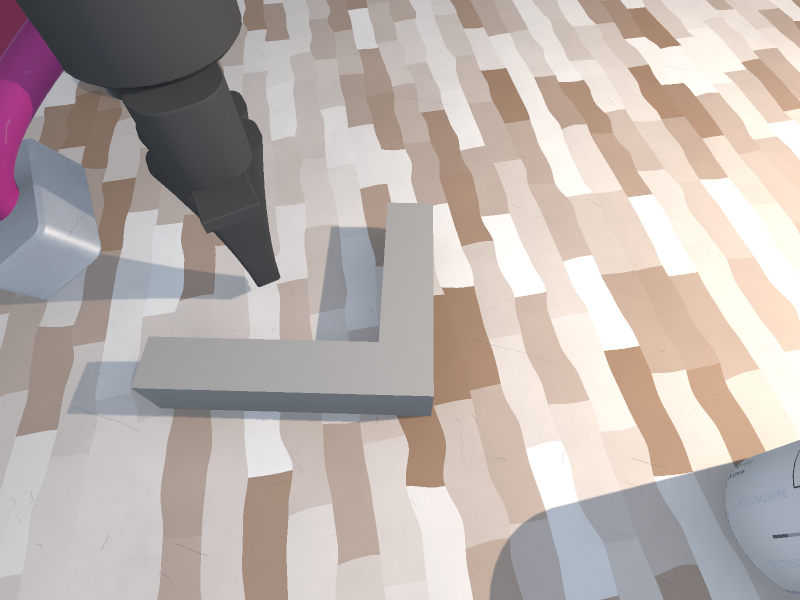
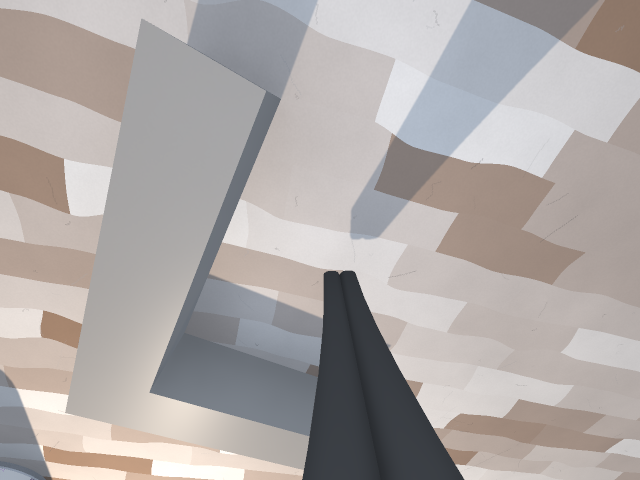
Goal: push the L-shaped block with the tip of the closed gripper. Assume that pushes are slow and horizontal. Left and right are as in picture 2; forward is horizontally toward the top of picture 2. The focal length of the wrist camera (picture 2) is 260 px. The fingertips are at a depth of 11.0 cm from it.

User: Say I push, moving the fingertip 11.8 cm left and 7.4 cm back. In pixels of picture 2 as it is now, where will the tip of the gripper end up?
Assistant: (114, 402)

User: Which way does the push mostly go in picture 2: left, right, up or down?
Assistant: left

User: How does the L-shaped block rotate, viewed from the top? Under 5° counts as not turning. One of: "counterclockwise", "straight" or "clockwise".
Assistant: clockwise
